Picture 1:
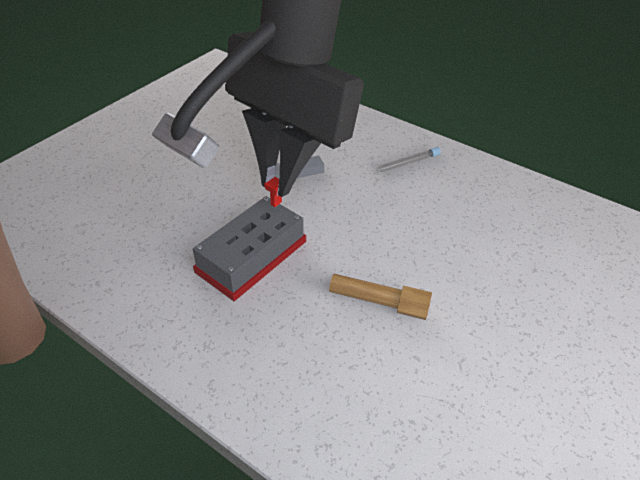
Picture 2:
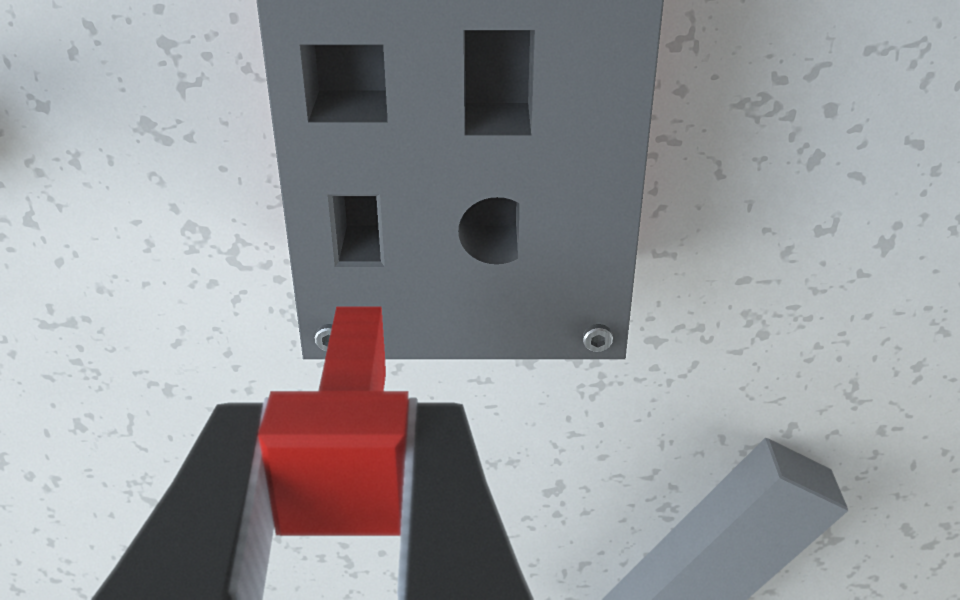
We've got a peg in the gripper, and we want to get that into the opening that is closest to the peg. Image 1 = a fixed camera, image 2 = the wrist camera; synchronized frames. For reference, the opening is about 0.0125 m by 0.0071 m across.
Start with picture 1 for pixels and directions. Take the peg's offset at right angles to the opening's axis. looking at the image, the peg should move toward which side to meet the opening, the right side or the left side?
the right side
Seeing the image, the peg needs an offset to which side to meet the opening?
The right
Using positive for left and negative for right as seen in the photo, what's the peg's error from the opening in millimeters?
+2.8 mm
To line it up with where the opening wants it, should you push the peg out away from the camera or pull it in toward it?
Pull in
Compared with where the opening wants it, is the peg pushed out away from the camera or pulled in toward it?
Pushed out
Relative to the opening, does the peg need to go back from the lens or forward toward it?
Forward toward the lens, 2.7 mm.
